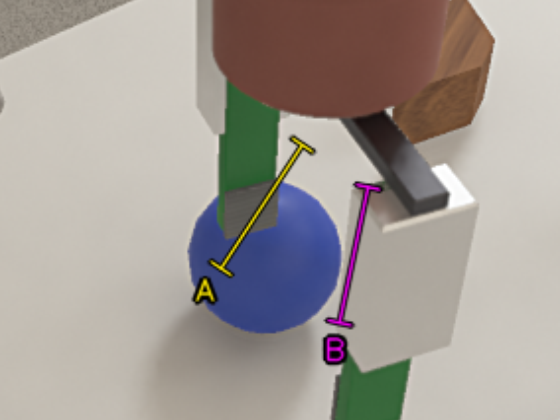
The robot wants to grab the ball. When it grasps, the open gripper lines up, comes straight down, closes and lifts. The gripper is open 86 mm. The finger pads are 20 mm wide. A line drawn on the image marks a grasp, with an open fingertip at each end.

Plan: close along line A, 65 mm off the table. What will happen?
It slips out as the fingers close.
